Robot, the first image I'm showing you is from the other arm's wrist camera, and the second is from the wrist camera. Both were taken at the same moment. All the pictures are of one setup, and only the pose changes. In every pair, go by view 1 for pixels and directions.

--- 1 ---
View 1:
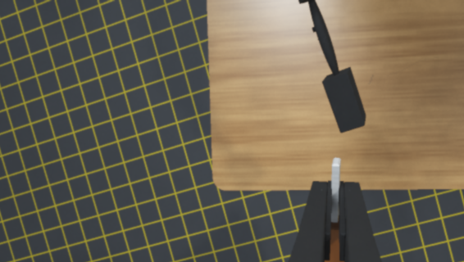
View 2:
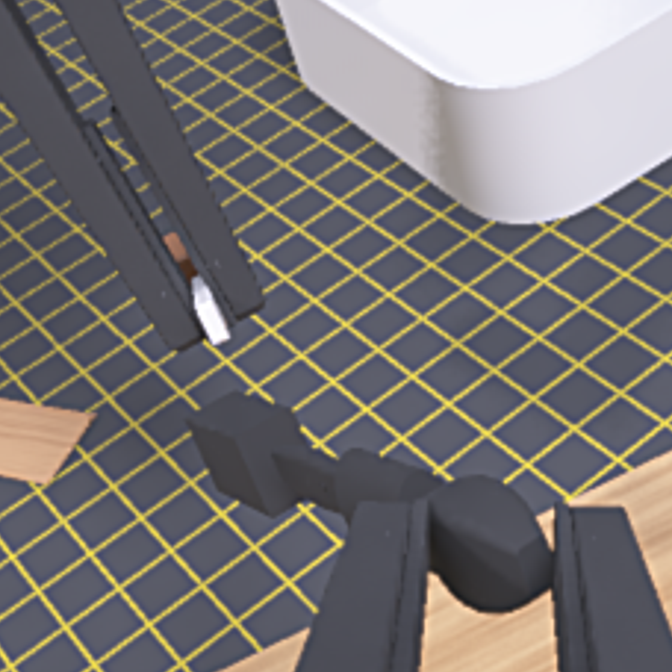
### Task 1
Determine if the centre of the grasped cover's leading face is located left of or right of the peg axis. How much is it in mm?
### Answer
Right, 6.1 mm
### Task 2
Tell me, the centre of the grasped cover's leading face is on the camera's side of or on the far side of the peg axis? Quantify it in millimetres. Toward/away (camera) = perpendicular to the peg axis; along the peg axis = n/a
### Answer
Far side, 15.8 mm
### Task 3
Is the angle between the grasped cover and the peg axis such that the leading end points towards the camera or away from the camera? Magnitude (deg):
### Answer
Towards, 3°
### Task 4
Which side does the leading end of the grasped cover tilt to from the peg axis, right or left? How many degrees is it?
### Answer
Right, 21°
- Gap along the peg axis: 9.0 mm

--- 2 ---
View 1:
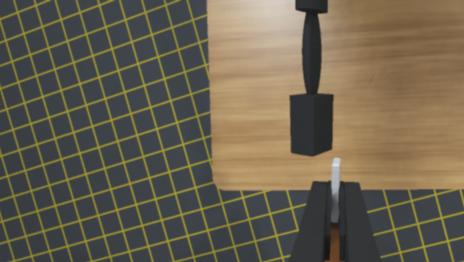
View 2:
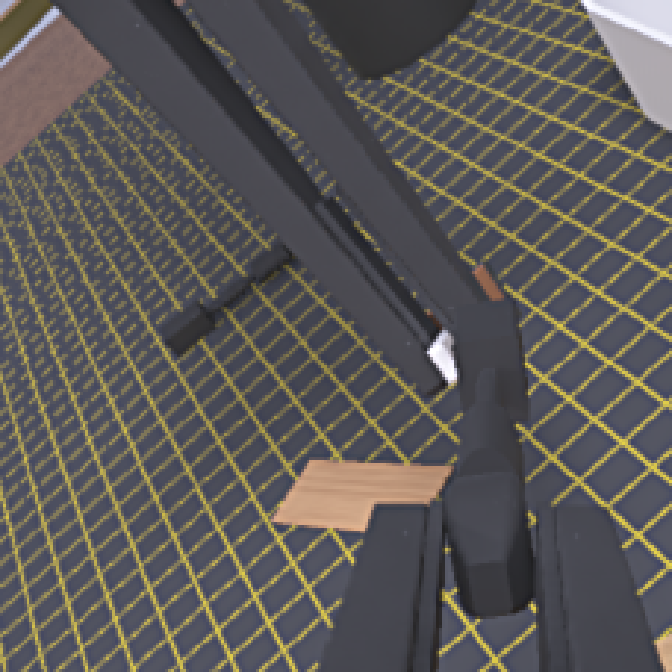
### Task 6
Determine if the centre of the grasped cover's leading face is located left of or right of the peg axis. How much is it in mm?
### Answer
Left, 9.1 mm
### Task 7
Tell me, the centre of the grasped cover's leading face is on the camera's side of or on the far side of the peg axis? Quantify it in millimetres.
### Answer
Far side, 1.6 mm
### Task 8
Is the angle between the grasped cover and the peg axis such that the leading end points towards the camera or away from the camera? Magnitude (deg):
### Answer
Towards, 9°
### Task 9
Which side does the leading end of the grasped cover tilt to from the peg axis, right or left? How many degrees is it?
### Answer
0°
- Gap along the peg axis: 3.0 mm

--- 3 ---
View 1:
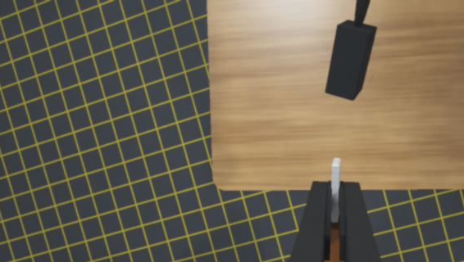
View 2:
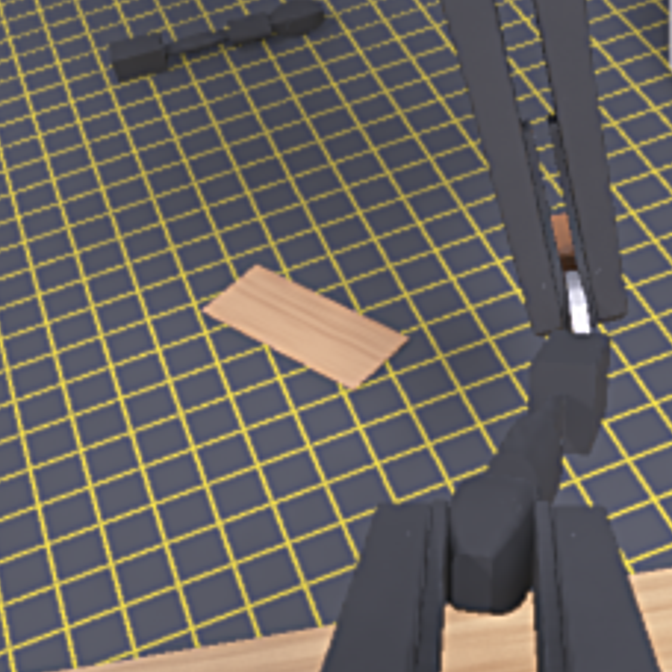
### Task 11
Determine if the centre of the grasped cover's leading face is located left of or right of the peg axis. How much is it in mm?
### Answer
Right, 2.0 mm
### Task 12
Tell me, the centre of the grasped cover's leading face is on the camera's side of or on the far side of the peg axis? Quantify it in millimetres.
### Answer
Camera's side, 0.1 mm
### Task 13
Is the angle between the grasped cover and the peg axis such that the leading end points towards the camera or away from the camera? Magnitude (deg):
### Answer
Away, 6°
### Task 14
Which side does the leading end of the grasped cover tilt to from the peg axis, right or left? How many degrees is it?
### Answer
Left, 10°
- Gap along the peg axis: 25.5 mm

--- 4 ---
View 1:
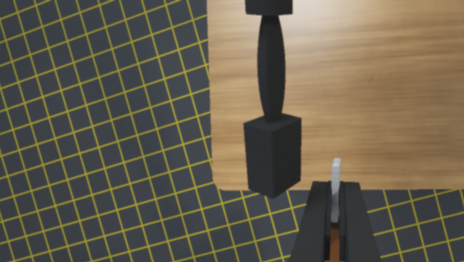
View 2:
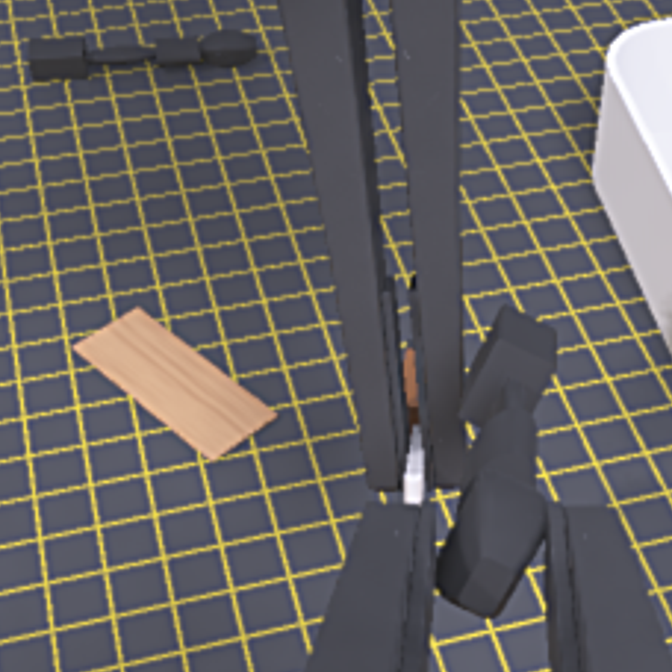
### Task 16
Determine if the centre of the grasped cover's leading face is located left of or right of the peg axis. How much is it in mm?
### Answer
Left, 20.6 mm
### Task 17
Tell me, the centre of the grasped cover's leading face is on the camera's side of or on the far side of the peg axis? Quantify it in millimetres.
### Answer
Camera's side, 24.6 mm
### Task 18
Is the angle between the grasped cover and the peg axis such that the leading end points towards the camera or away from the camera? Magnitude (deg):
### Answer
Away, 2°
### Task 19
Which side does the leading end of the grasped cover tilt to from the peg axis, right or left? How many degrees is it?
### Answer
Left, 2°
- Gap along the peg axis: 3.0 mm

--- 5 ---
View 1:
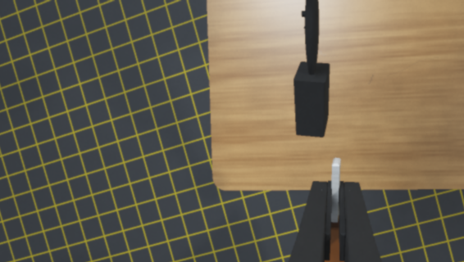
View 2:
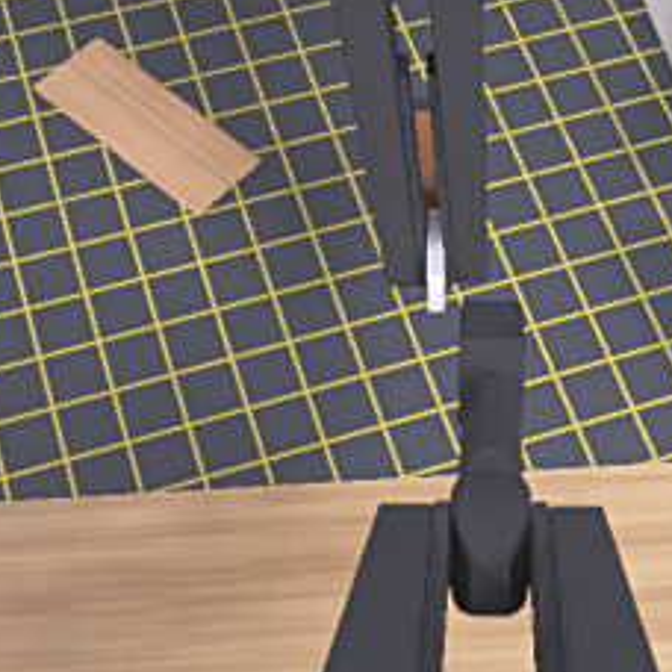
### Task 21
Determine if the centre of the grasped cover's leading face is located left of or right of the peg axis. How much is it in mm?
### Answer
Left, 8.8 mm
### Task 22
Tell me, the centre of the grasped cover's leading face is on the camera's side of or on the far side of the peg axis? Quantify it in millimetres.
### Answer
Far side, 2.2 mm
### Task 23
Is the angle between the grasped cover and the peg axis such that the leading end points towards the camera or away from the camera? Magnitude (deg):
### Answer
Away, 15°
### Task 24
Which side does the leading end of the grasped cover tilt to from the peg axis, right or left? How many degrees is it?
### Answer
Left, 1°
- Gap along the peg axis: 12.6 mm
